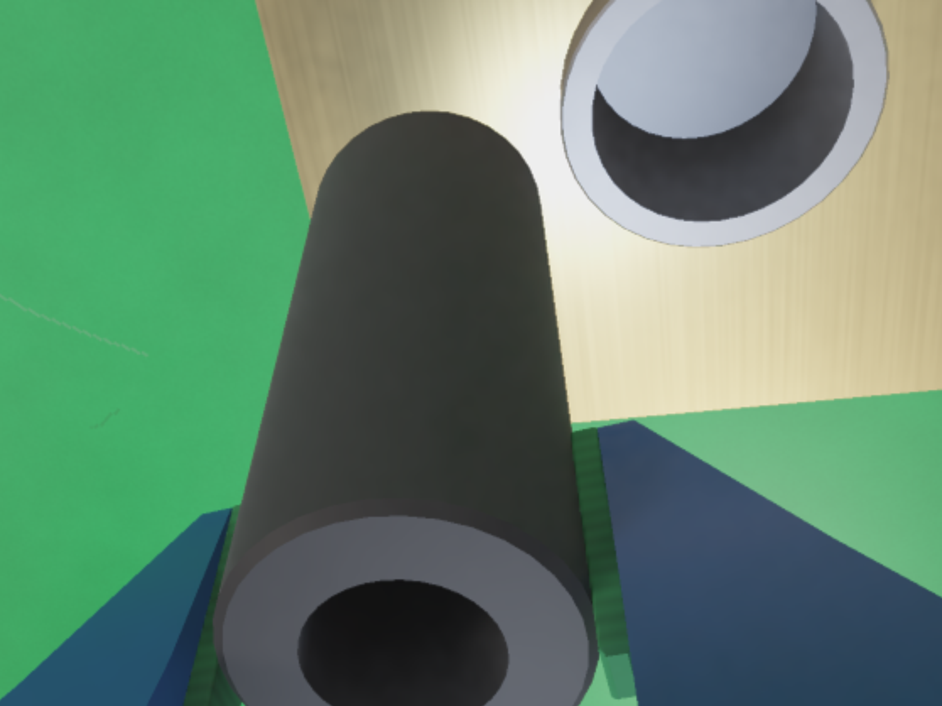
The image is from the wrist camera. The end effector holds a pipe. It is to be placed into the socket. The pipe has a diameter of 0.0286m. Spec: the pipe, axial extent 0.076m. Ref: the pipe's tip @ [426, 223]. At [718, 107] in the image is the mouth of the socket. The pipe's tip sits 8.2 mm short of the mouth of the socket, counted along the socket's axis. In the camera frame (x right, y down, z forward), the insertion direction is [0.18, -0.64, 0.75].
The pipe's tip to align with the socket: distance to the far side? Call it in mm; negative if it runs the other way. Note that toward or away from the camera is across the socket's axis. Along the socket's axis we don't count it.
-9.1
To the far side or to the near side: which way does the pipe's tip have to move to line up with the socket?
near side
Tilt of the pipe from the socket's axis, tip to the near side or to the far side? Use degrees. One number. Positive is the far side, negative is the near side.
+1.4
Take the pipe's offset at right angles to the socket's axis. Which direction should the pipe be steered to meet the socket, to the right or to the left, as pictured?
It should be steered to the right.
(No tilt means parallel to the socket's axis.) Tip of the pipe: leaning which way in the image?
Left
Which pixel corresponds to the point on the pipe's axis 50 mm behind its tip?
[413, 453]
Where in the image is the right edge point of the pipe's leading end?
[541, 214]
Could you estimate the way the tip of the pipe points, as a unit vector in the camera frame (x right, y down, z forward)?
[0.11, -0.61, 0.78]
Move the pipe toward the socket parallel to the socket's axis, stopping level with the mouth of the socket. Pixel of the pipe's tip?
[432, 195]
